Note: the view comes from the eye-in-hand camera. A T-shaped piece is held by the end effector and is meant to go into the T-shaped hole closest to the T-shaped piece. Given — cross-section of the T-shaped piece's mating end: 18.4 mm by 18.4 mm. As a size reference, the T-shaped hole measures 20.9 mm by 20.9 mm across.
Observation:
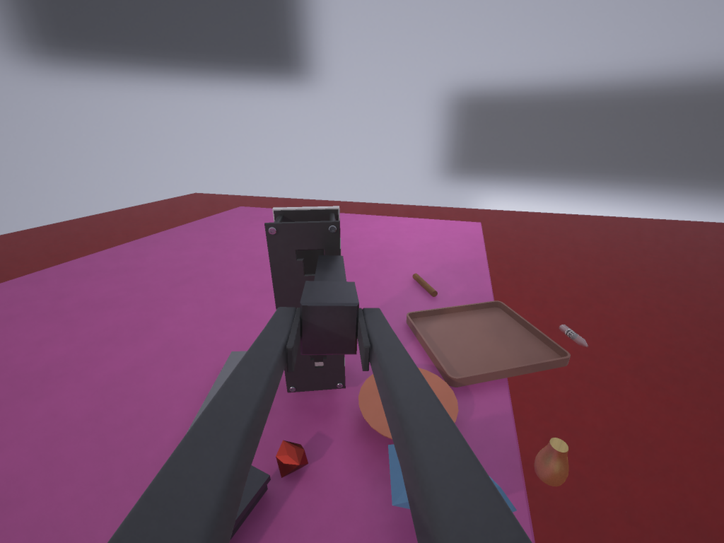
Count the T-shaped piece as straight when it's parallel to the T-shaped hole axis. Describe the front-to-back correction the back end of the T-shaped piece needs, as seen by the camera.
Leaning away from the camera
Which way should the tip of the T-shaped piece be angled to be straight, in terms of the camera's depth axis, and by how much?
Toward the camera, 7°
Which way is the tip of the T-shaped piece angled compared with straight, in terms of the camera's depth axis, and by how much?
Away from the camera, 7°
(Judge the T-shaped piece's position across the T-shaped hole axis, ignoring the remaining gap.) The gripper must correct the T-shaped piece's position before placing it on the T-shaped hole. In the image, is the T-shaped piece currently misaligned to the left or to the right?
To the right
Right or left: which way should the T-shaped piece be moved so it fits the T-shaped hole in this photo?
left
